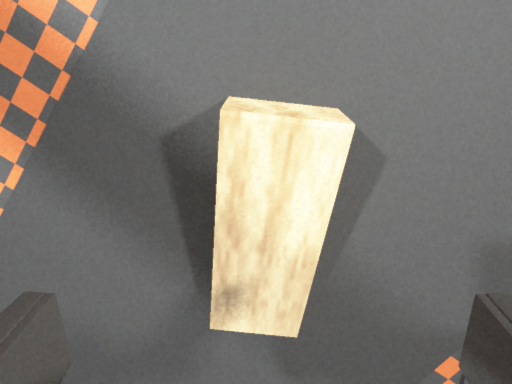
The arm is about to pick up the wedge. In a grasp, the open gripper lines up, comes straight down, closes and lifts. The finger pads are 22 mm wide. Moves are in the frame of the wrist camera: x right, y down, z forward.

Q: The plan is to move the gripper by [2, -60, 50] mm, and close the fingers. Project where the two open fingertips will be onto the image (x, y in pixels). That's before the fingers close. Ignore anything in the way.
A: [135, 125] and [396, 123]

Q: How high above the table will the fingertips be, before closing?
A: 15 mm

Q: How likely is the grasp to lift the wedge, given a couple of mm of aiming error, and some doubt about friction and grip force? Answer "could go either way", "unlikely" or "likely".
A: likely

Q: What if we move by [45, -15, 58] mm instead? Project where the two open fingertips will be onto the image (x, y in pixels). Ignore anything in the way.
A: [250, 239] and [499, 239]

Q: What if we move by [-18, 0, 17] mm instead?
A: [33, 307] and [369, 308]

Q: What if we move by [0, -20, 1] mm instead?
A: [67, 246] and [462, 246]
